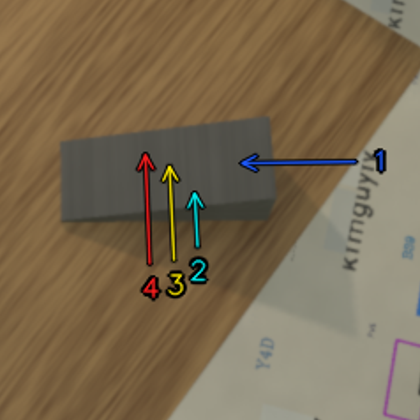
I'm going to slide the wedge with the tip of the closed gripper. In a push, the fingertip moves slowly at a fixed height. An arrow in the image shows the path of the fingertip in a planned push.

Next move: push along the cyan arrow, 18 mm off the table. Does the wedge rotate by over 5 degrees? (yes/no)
no
